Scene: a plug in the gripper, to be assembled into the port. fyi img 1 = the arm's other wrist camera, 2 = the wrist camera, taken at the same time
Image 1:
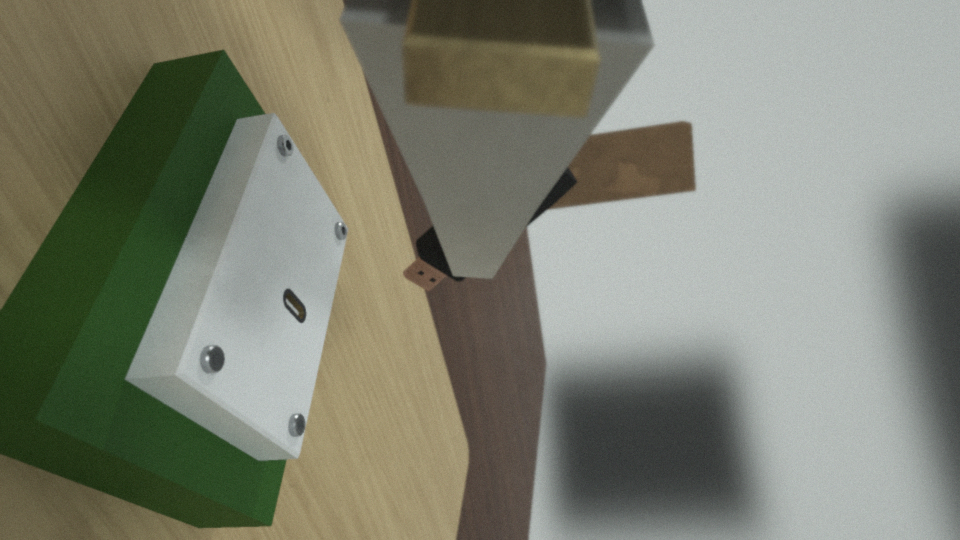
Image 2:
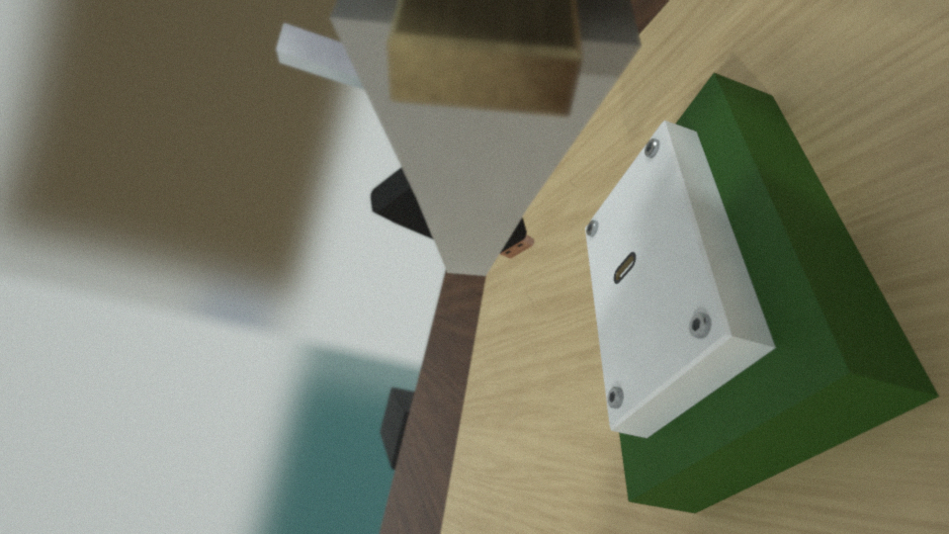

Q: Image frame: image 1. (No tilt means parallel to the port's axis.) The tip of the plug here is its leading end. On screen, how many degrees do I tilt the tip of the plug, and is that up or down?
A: 31°, up
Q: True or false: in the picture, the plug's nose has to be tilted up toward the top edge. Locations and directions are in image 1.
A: True
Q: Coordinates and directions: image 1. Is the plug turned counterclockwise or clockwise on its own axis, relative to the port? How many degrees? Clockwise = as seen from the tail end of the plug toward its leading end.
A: clockwise, 3 deg
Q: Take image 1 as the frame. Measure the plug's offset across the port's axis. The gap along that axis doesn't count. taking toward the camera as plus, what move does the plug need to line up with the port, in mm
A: +1.9 mm
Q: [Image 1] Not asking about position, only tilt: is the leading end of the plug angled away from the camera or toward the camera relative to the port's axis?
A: away
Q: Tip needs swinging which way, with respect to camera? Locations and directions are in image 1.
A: Toward the camera.
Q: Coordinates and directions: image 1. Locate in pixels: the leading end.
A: x=415, y=281
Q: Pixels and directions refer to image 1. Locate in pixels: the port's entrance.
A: x=294, y=306
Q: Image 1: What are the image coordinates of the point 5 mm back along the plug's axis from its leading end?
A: x=431, y=268
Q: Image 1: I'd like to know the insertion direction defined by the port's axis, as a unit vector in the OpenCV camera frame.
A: [-0.98, 0.11, 0.19]
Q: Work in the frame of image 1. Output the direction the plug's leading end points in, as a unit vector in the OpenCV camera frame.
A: [-0.72, 0.60, 0.33]
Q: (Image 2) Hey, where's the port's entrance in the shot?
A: x=624, y=268
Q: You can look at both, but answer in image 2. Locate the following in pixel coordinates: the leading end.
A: x=521, y=248
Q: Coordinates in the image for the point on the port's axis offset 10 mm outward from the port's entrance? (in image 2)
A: x=589, y=258
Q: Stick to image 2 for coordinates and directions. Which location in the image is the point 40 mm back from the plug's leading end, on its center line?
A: x=397, y=188
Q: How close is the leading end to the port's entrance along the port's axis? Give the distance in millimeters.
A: 28.6 mm
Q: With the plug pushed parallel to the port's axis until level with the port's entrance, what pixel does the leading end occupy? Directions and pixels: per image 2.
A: x=626, y=277
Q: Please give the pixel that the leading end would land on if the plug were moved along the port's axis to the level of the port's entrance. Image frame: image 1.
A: x=298, y=294
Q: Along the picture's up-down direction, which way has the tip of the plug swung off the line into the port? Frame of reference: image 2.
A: Downward
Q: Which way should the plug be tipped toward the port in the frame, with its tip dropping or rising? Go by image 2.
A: rising
